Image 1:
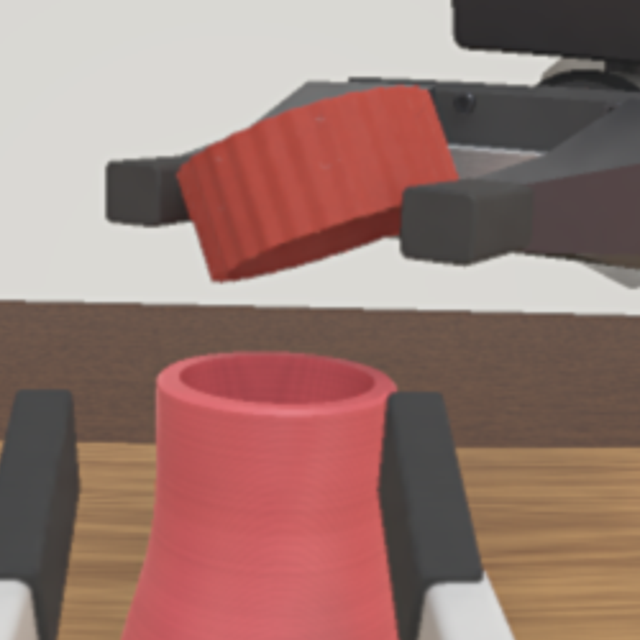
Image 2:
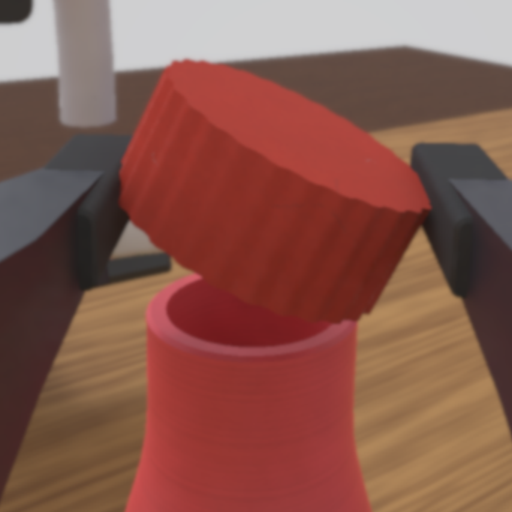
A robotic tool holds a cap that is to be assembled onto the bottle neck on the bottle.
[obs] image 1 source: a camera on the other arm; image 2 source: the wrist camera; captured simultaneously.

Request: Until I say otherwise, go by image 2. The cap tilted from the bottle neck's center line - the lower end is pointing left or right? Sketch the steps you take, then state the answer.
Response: Lower end at [248, 233]
10 mm back along its center line: [281, 170]
If it were straight, that would be at [249, 162]
The difference has a component of 31.7 px right
At about 7.51 px/mm, that's 31.7 / 7.51 = 4.2 mm
Its top leans asin(4.2 / 10) = 25° that way, so its lower end points left
Answer: left

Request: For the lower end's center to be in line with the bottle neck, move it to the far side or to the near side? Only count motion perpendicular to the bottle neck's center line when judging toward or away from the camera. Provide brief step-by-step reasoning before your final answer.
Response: Image 2: lower end at [248, 233], bottle neck at [252, 305]
Image 1: lower end at [338, 240], bottle neck at [277, 377]
Let g be the gap along the axis, d the offset away from image 2's camera, and s the offset to the right in image 2
s ≈ -0.8 mm
In image 2 it looks 9.6 mm out along the axis: 0.9 g + 0.43 d = 9.6
In image 1 it looks 20.3 mm out along the axis: 0.97 g - 0.21 d + 0.12 s = 20.3
Solving: g = 17.8 mm, d = -14.9 mm
Answer: far side

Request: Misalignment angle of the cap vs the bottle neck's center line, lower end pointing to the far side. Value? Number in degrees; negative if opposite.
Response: +3

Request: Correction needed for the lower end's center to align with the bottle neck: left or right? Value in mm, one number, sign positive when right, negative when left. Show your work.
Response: Lower end at [248, 233], bottle neck at [252, 305]
Gap along the axis ≈ 17.7 mm
Pushed straight on, it lands at [246, 352]
Its miss has a component of 5.3 px left
Scale that way ≈ 6.71 px/mm
Offset = 5.3 / 6.71 = 0.8 mm
Answer: +0.8
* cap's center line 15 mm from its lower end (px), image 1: [306, 144]
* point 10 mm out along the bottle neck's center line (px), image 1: [279, 306]
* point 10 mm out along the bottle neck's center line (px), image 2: [254, 246]
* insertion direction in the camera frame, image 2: [-0.03, 0.97, 0.24]
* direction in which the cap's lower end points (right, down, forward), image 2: [-0.45, 0.86, 0.23]
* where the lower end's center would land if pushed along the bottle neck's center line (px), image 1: [333, 359]
